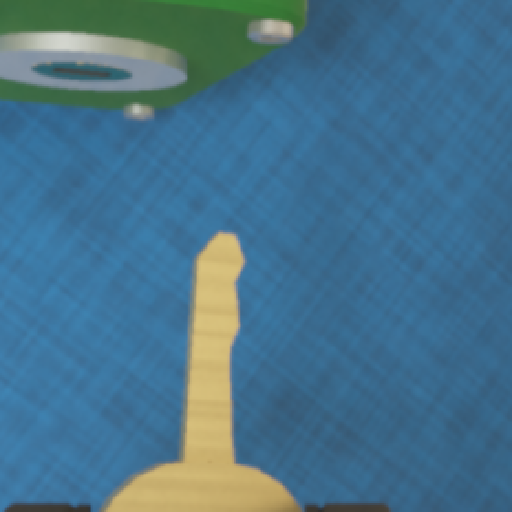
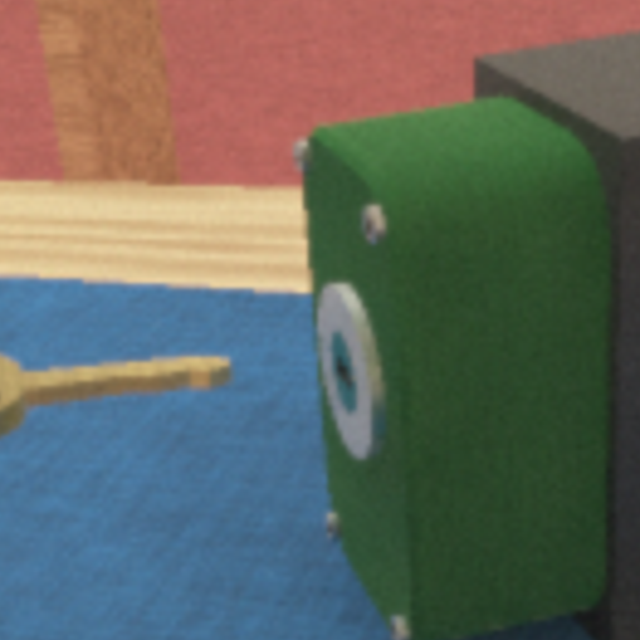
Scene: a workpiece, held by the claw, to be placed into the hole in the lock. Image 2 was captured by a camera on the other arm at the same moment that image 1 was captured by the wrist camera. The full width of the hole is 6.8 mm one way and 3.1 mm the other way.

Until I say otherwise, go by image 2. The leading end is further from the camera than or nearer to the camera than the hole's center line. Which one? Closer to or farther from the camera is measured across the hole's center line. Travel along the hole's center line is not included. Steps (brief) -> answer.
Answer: Image 2: leading end at (230, 370), hole at (343, 372)
Image 1: leading end at (224, 235), hole at (81, 71)
Let g be the gap along the axis, d the offset away from image 2's camera, and s the offset downward in image 2
s ≈ -3.1 mm
In image 2 it looks 14.3 mm out along the axis: 0.97 g + 0.24 d = 14.3
In image 1 it looks 17.1 mm across the axis (right is positive): -0.96 d + 0.26 s = 17.1
Solving: g = 19.4 mm, d = -18.7 mm
Final answer: nearer

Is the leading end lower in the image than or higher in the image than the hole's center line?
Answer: higher

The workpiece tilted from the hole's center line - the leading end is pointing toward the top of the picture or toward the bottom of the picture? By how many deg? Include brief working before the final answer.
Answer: Leading end at (230, 370)
20 mm back along its center line: (74, 385)
If it were straight, that would be at (77, 400)
The difference has a component of 14.6 px toward the top of the picture
At about 7.95 px/mm, that's 14.6 / 7.95 = 1.8 mm
Its rear end leans asin(1.8 / 20) = 5° that way, so its leading end points toward the bottom of the picture
Final answer: 5° down
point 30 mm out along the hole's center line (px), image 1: (71, 319)
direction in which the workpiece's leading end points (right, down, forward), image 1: [0.06, -0.99, 0.11]
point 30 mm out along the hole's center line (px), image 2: (138, 412)
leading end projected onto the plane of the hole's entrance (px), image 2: (373, 343)
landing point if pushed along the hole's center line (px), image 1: (230, 70)
